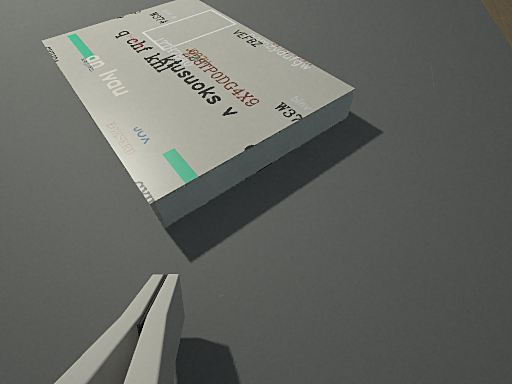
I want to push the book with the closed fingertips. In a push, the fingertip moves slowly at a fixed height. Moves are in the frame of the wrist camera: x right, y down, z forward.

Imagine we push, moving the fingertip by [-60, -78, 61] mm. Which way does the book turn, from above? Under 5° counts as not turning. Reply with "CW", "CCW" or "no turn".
no turn

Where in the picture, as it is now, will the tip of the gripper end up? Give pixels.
[100, 126]
